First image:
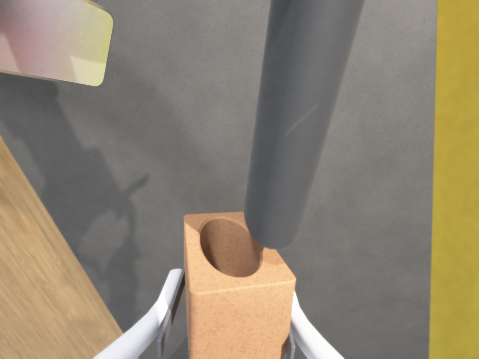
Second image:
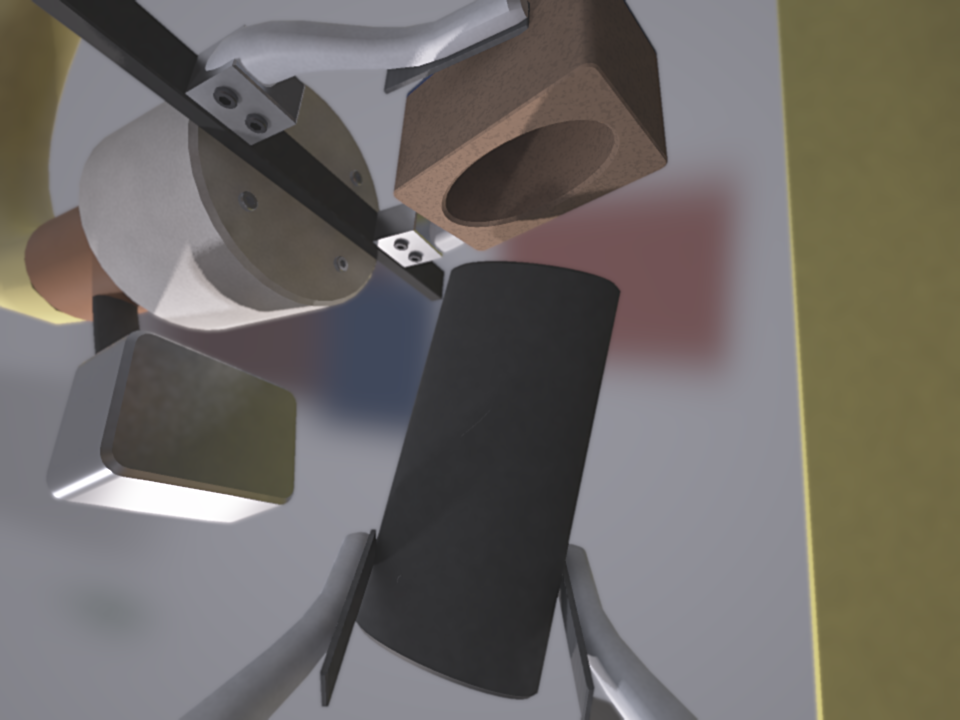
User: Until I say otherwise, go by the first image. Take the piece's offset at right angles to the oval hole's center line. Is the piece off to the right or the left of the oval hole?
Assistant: It's off to the right.
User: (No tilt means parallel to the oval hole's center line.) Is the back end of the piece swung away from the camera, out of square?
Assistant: No
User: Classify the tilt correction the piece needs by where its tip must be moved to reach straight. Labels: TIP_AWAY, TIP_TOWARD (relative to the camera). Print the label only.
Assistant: TIP_TOWARD
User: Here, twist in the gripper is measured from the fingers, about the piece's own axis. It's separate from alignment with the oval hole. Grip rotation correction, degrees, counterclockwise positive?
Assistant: -23°
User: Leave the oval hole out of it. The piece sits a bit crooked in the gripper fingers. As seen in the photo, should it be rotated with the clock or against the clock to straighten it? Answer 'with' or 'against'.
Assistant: with
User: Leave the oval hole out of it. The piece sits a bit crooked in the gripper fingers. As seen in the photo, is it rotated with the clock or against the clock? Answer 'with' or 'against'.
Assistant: against
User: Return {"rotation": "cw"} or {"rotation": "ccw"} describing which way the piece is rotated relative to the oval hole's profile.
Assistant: {"rotation": "cw"}
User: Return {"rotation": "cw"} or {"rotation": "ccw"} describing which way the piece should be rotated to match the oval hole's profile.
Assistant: {"rotation": "ccw"}
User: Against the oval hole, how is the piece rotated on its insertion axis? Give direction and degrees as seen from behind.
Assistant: Clockwise 22°
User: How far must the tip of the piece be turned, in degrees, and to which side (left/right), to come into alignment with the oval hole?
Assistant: 4 degrees, right
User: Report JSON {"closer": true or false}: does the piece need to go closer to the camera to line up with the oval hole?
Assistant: {"closer": false}
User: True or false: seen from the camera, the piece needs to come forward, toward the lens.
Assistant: False
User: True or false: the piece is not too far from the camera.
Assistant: True
